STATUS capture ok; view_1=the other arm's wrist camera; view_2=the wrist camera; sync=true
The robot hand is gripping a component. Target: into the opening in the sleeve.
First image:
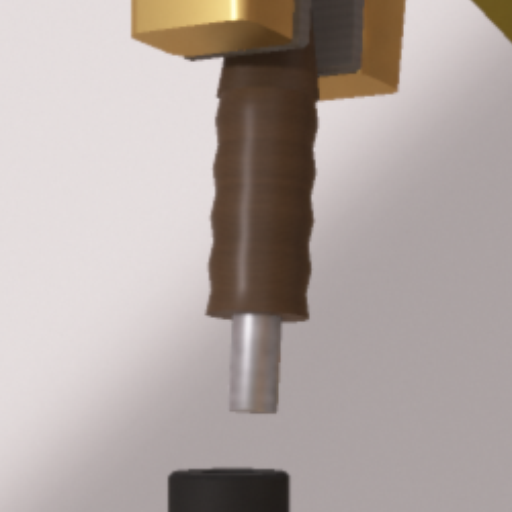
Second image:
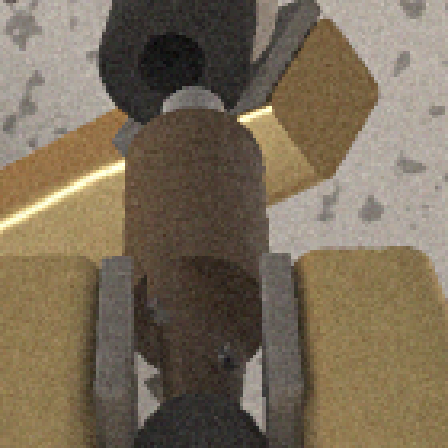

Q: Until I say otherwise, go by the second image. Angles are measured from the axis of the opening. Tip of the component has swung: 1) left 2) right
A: 1
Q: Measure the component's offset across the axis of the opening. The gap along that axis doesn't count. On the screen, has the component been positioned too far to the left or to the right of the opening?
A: It has been positioned too far to the right.
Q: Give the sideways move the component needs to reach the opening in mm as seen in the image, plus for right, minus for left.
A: -2.3 mm
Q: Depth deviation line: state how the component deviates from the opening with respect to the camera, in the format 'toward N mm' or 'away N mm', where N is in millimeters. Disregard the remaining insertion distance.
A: away 1.0 mm
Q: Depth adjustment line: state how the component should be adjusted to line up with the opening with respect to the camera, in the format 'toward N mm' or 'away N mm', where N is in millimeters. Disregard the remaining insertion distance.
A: toward 1.0 mm
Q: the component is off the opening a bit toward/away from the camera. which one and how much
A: away, 1.0 mm
